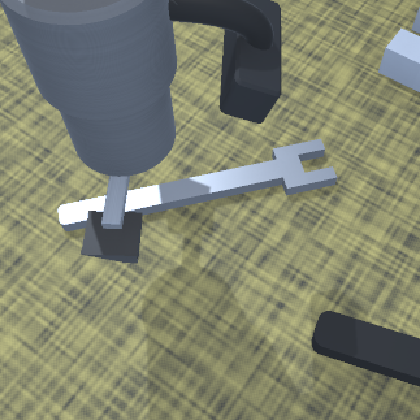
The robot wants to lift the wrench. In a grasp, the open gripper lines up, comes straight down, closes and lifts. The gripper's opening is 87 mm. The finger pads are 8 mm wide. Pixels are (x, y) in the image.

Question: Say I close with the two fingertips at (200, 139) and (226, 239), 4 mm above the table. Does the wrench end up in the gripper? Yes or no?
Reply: Yes
